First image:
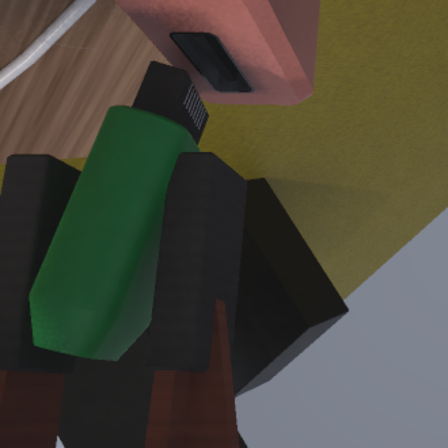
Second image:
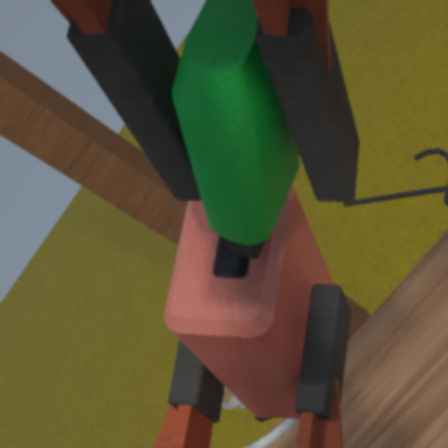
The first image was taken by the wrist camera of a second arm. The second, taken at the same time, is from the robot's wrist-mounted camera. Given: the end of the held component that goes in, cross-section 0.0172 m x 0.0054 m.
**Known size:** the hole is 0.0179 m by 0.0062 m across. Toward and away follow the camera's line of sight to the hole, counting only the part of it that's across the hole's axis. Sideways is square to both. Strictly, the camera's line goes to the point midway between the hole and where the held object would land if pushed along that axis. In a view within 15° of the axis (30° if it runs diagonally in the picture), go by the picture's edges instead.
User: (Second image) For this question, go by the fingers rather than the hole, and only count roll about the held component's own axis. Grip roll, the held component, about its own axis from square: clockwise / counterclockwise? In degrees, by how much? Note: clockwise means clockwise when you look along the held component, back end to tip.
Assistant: 14° clockwise

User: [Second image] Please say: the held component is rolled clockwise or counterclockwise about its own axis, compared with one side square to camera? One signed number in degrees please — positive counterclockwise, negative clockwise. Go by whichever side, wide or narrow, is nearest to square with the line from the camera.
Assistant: -27

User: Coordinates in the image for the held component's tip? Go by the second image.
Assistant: (259, 218)

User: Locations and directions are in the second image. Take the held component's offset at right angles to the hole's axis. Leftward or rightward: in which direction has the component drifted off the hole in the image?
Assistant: Rightward

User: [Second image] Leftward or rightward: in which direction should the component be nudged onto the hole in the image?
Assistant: Leftward

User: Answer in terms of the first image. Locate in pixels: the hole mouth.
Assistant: (215, 65)

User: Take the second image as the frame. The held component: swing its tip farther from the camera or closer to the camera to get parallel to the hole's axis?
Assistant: closer

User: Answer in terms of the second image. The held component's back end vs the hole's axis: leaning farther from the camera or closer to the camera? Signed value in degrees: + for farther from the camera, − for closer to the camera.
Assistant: -8

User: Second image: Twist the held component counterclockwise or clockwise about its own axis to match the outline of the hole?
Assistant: counterclockwise

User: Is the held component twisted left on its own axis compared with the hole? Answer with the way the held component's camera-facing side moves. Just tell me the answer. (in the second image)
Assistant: yes

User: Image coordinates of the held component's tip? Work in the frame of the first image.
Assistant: (182, 89)

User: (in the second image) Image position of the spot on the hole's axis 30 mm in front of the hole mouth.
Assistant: (164, 113)

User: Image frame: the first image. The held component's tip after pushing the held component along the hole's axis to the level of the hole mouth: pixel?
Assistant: (185, 69)

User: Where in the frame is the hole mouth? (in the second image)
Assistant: (237, 235)

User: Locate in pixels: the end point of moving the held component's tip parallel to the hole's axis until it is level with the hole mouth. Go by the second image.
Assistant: (265, 230)

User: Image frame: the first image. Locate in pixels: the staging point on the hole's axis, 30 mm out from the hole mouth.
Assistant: (192, 253)

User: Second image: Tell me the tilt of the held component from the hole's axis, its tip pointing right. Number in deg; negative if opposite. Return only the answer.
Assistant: -11

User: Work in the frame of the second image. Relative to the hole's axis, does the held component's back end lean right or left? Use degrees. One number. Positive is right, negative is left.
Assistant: 11

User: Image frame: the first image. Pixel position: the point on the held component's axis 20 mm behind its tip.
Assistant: (135, 208)

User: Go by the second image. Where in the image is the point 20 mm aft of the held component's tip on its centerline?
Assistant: (247, 143)

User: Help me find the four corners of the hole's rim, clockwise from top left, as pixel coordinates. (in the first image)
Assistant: (169, 33), (213, 33), (253, 91), (217, 91)
